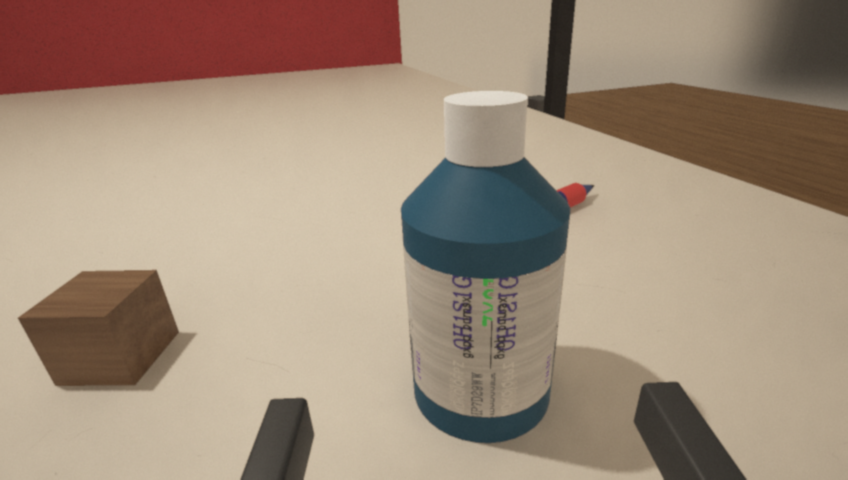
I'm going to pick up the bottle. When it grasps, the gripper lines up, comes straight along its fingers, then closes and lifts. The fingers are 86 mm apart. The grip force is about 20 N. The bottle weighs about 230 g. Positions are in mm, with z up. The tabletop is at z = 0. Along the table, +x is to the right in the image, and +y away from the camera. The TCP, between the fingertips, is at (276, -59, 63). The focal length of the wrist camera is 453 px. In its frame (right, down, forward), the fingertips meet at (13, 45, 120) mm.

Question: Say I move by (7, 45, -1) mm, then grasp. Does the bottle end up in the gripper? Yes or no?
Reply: No

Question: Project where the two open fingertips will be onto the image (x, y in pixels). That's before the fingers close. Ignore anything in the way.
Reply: (361, 315) and (603, 305)

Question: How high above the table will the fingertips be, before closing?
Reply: 62 mm

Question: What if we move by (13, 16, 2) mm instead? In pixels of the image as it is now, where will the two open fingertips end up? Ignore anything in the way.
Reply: (365, 366) and (660, 354)

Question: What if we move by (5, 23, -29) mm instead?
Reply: (355, 423) and (609, 412)

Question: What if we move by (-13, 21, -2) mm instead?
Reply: (286, 369) and (566, 357)

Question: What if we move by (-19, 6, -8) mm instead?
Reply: (255, 422) and (556, 409)

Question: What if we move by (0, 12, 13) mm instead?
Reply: (313, 348) and (626, 334)

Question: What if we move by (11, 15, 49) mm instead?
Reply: (339, 224) and (689, 208)

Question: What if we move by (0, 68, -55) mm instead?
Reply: (364, 382) and (553, 374)

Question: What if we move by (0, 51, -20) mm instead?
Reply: (349, 347) and (573, 338)
